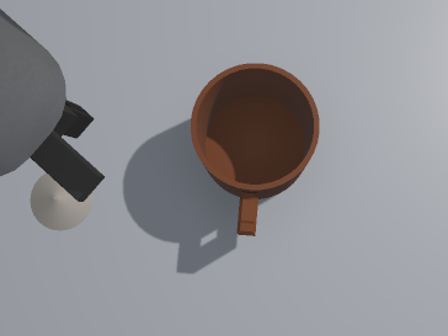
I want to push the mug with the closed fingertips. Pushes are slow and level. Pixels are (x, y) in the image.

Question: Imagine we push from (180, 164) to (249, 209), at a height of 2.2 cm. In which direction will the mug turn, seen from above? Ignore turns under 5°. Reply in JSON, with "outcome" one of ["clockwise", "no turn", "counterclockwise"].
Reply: {"outcome": "counterclockwise"}
